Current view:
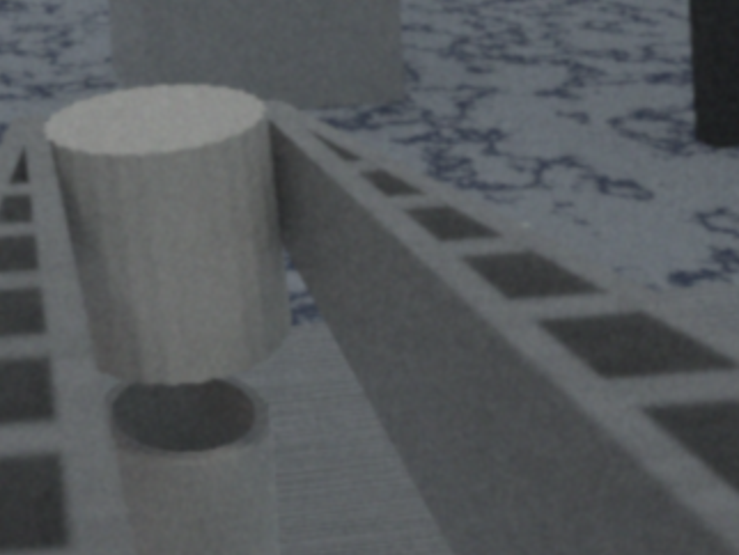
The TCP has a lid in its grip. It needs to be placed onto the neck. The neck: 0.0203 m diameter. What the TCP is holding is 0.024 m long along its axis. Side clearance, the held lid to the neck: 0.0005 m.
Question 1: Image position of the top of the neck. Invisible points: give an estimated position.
(183, 410)

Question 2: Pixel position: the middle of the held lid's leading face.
(178, 324)

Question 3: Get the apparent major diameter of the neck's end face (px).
169 px

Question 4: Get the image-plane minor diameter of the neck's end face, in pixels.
92 px

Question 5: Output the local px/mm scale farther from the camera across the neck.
4.8

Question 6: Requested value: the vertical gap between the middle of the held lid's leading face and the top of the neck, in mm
10.1 mm

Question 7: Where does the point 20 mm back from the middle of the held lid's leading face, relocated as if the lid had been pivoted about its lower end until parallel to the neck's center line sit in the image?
(169, 153)

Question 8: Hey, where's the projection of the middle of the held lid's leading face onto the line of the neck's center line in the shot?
(178, 323)

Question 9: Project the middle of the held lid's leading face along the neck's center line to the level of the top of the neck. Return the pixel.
(183, 411)

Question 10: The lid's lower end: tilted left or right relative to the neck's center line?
Right

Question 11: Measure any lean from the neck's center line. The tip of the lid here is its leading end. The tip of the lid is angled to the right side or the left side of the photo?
It is angled to the right side.

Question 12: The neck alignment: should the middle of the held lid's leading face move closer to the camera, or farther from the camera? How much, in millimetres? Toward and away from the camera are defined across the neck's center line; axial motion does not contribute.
Farther, 0.2 mm

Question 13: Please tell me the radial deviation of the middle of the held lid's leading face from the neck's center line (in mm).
0.2 mm
